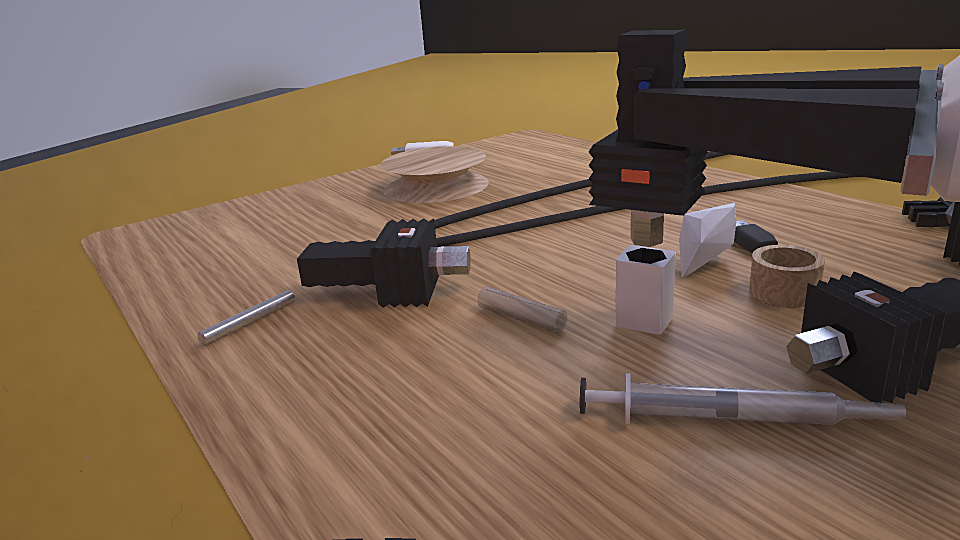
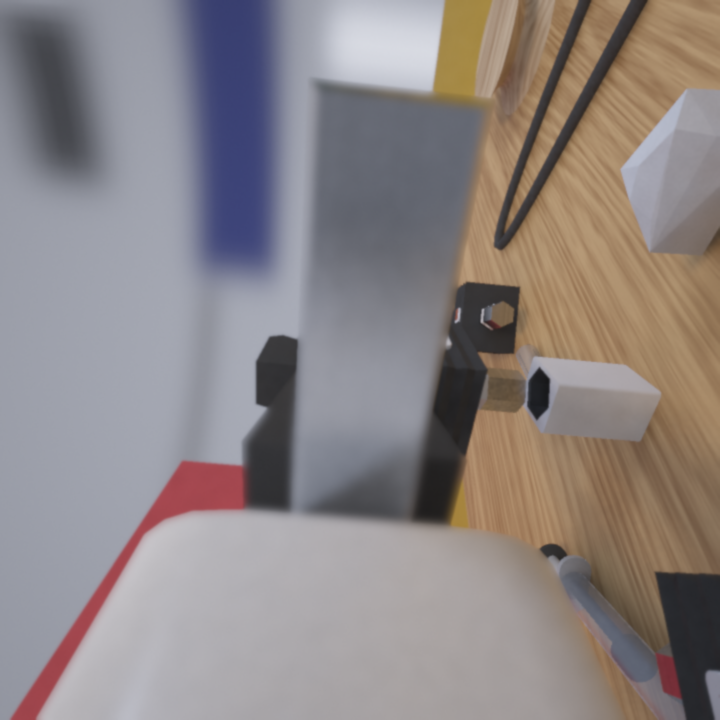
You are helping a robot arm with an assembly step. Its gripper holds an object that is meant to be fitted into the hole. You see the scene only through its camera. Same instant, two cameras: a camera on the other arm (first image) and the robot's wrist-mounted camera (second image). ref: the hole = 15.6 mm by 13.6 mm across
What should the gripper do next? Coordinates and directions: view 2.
It's lined up and straight, so guide it straight in.
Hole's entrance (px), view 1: (646, 255)
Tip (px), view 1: (646, 241)
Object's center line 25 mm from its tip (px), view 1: (648, 181)
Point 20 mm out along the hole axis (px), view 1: (647, 208)
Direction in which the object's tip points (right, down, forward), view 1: [0.07, 0.91, 0.40]
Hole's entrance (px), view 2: (538, 393)
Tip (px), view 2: (518, 391)
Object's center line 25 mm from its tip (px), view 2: (439, 384)
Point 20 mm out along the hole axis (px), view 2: (475, 387)
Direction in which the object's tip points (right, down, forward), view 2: [1.00, 0.09, 0.03]
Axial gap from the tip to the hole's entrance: 6.3 mm
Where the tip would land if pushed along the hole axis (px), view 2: (538, 393)
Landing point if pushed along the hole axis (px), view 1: (646, 255)
